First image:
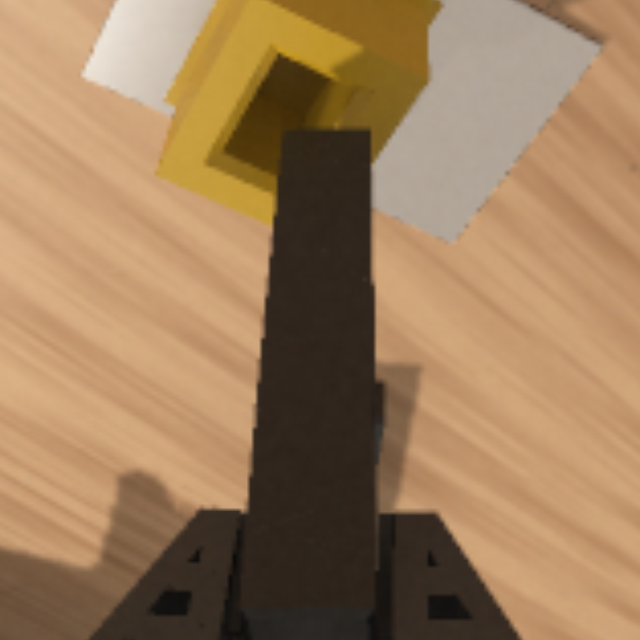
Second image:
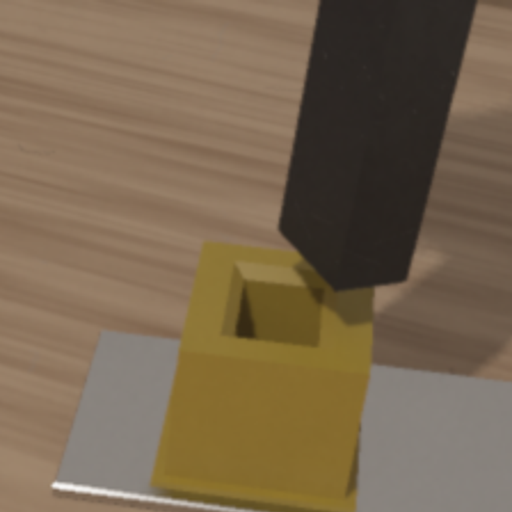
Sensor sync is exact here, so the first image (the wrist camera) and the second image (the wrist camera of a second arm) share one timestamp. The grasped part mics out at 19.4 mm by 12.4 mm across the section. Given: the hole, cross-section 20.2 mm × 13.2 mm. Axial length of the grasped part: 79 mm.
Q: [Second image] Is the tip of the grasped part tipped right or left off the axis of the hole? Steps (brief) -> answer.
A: Tip at (339, 259)
30 mm back along its center line: (381, 68)
If it were straight, that would be at (375, 68)
The difference has a component of 5.9 px right
At about 7.17 px/mm, that's 5.9 / 7.17 = 0.8 mm
Its back end leans asin(0.8 / 30) = 2° that way, so its tip points left
Final answer: left
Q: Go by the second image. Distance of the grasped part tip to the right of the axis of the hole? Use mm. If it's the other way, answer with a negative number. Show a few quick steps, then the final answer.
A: Tip at (339, 259), hole at (281, 303)
Gap along the axis ≈ 8.6 mm
Pushed straight in, it lands at (330, 308)
Its miss has a component of 49.2 px right
Scale that way ≈ 6.38 px/mm
Offset = 49.2 / 6.38 = 7.7 mm
Final answer: 7.7
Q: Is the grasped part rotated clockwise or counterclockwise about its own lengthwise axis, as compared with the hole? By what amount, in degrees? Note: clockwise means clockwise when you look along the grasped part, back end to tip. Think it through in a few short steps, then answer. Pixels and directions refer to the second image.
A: Across its tip, its midline runs from (308, 263) to (370, 255)
Matched to the hole, that would run from (304, 254) to (375, 264)
So it's rolled about 30° counterclockwise
Final answer: counterclockwise, 30 degrees
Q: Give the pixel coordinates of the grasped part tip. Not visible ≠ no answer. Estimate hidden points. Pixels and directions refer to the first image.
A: (329, 181)
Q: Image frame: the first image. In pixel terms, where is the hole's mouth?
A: (286, 128)
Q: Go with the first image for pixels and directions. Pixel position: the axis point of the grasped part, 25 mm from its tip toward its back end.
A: (325, 296)
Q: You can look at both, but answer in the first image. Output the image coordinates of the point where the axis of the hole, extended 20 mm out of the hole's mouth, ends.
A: (274, 208)
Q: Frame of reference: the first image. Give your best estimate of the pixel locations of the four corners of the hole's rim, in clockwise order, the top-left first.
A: (277, 59), (357, 97), (295, 193), (219, 159)
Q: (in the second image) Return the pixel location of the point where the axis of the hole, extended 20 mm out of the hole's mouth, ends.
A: (300, 185)
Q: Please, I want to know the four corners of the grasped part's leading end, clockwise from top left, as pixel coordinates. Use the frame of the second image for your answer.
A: (282, 235), (343, 228), (399, 283), (335, 292)
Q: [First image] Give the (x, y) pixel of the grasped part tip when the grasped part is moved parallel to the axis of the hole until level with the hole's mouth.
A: (332, 148)
